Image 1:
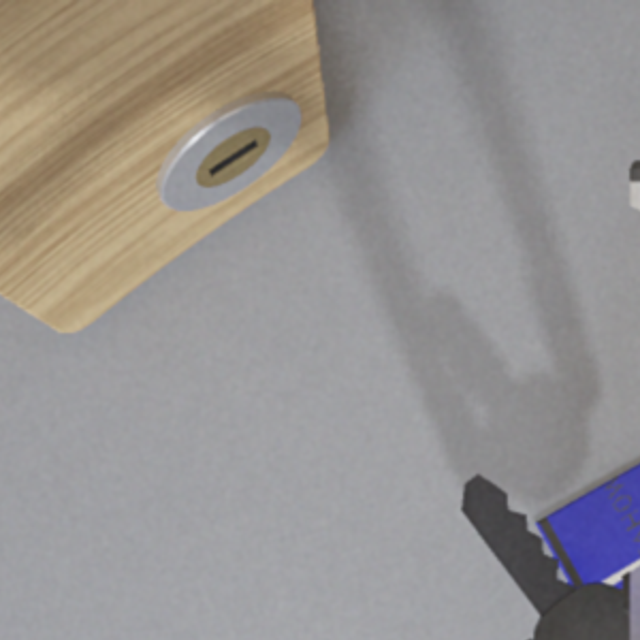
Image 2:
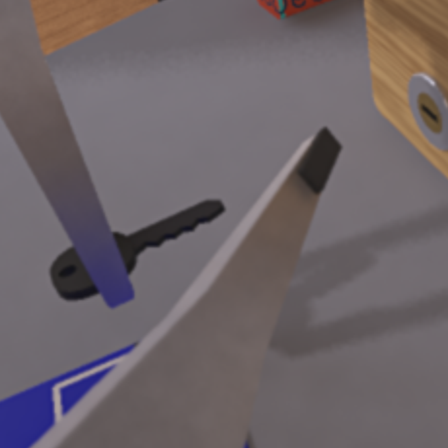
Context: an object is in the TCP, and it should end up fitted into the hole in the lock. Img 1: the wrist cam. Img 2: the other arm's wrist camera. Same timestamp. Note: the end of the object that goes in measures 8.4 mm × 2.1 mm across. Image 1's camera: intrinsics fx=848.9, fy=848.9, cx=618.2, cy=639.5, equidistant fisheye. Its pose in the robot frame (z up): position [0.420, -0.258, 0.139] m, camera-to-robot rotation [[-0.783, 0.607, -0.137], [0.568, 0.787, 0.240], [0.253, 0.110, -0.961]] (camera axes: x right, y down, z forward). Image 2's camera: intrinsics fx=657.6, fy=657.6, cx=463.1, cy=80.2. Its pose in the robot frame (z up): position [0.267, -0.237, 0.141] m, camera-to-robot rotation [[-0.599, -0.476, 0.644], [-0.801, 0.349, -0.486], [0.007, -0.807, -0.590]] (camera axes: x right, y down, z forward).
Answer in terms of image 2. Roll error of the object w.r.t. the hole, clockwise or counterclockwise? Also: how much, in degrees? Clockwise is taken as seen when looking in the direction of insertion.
Counterclockwise, 8 degrees

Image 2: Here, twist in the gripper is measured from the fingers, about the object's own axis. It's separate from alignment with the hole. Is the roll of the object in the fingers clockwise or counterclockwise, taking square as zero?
Clockwise

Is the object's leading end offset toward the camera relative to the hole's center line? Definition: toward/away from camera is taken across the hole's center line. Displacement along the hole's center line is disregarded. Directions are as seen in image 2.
Yes

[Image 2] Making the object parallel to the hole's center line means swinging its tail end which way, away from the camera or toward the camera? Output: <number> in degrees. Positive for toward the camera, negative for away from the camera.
0

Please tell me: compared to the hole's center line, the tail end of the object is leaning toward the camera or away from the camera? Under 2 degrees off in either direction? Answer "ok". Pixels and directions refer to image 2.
ok
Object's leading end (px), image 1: (471, 478)
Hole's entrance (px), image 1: (233, 157)
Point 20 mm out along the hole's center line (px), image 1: (294, 243)
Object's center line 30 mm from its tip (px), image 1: (584, 630)
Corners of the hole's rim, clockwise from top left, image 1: (208, 169), (255, 138), (258, 146), (211, 176)
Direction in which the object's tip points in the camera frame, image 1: [-0.58, -0.78, -0.24]
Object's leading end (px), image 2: (223, 205)
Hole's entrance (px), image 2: (429, 113)
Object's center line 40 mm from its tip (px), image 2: (62, 279)
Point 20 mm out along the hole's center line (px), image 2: (376, 137)
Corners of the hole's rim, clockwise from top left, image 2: (421, 102), (437, 116), (437, 123), (421, 109)
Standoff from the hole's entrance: 68.5 mm
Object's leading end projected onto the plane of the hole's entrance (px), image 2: (431, 111)
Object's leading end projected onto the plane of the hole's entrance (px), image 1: (236, 151)
